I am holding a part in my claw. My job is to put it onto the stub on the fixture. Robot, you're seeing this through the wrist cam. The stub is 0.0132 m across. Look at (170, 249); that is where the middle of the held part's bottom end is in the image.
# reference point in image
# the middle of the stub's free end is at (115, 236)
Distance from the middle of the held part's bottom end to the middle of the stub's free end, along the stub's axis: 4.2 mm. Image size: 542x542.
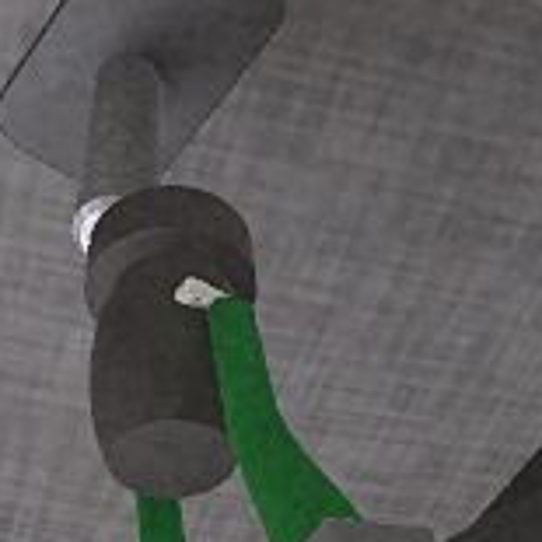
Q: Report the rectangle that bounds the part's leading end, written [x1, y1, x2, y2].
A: [88, 184, 251, 309]
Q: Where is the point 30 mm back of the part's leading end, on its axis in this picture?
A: (171, 406)
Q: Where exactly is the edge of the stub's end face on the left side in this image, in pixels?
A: (79, 235)
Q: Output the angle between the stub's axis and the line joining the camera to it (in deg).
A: 36.2 degrees
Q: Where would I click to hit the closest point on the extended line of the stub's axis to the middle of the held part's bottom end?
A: (114, 253)
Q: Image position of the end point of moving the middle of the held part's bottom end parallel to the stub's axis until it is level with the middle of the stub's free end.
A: (170, 233)
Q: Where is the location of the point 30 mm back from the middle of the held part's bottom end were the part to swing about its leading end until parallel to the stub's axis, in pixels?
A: (167, 396)
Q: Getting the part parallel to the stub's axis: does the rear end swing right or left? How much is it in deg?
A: left, 1.1 degrees
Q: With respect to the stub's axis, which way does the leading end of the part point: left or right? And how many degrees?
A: left, 1.1 degrees
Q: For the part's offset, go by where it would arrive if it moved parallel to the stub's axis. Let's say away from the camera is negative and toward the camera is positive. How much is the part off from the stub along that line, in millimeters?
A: +1 mm
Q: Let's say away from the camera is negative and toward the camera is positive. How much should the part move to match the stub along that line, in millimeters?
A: -1 mm
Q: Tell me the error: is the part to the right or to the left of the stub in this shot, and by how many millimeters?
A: To the right, 8 millimeters
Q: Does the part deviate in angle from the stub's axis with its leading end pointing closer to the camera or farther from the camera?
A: closer
